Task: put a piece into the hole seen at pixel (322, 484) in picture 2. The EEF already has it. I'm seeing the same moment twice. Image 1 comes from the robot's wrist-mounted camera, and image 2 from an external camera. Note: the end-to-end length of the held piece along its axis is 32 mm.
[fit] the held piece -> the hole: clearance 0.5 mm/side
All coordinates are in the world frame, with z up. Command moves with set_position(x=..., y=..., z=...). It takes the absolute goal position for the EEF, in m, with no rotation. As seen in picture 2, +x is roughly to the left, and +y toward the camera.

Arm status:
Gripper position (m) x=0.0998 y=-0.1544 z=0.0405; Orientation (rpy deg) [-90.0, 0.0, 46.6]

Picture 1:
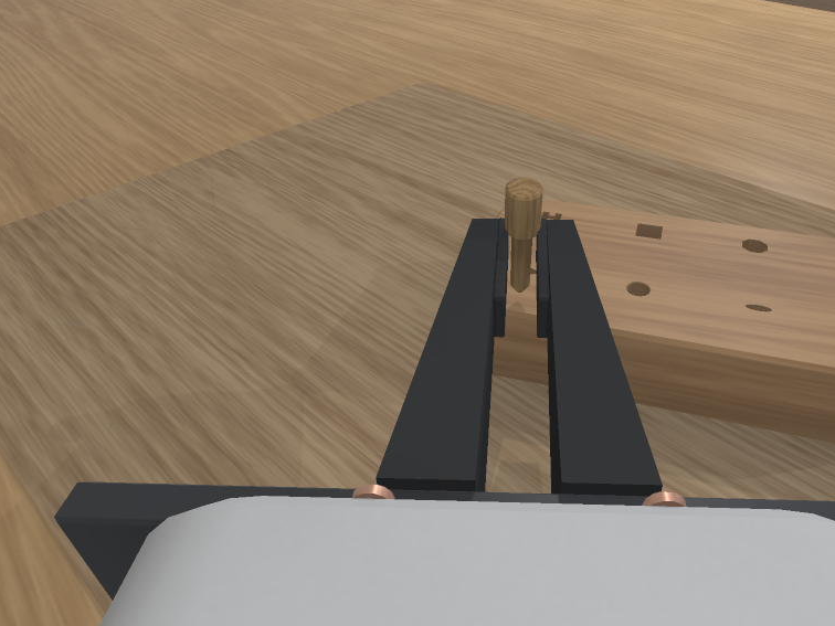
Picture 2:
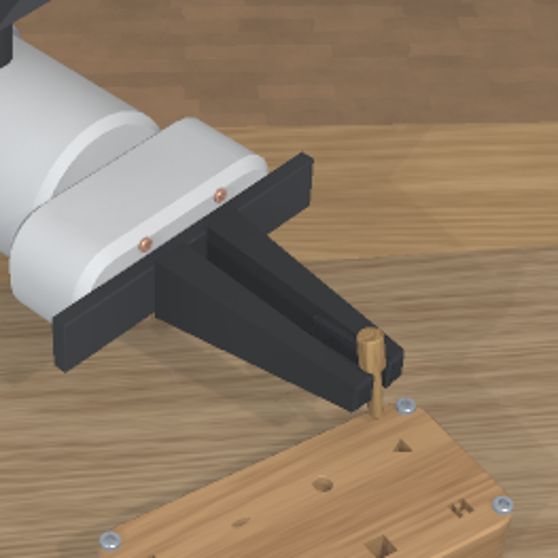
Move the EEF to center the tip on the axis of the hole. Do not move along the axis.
set_position(x=0.1171, y=-0.1289, z=0.0405)
